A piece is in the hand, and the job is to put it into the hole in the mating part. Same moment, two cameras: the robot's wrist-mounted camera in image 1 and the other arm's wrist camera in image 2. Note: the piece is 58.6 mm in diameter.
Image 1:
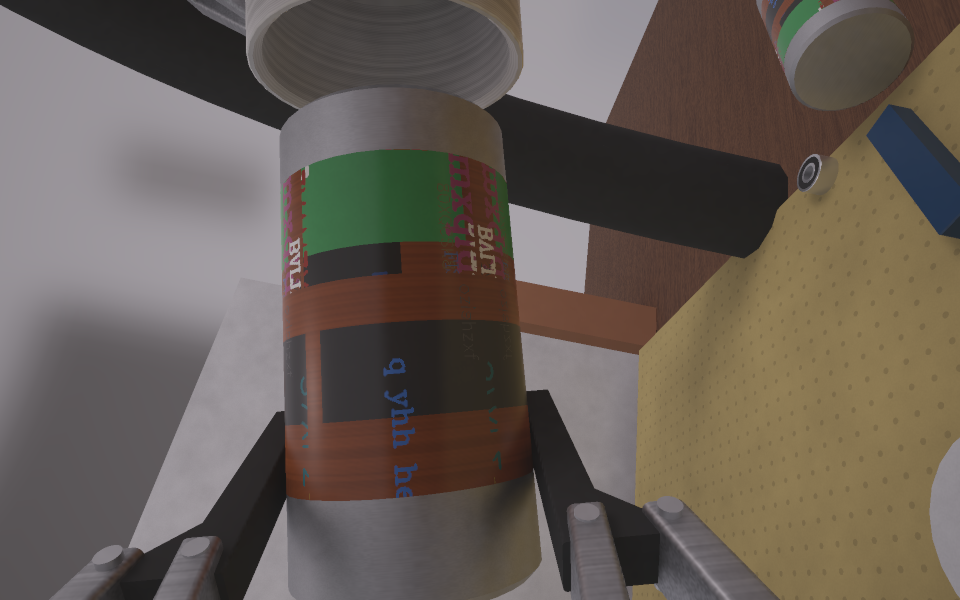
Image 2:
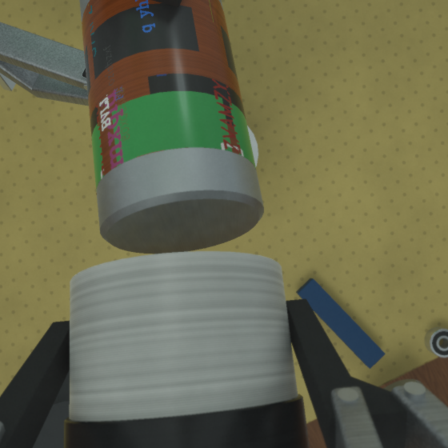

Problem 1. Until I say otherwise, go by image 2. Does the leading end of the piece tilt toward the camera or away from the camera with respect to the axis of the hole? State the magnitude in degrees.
toward, 1°

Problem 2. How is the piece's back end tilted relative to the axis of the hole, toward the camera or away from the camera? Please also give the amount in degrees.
away, 1°

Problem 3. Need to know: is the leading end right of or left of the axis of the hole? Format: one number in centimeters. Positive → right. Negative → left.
+0.33

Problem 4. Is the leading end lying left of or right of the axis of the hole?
right

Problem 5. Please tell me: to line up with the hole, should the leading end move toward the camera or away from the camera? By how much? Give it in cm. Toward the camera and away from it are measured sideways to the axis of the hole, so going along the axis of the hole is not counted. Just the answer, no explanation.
away, 0.06 cm
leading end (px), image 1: [393, 140]
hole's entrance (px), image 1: [390, 73]
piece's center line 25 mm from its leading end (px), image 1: [399, 228]
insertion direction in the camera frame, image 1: [-0.06, -0.99, 0.10]
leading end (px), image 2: [184, 230]
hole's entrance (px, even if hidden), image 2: [178, 278]
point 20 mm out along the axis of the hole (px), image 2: [175, 223]
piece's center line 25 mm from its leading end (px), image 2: [175, 167]
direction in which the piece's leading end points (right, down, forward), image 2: [0.16, 0.94, -0.29]
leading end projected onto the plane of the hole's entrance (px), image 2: [187, 277]
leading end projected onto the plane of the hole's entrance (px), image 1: [391, 79]
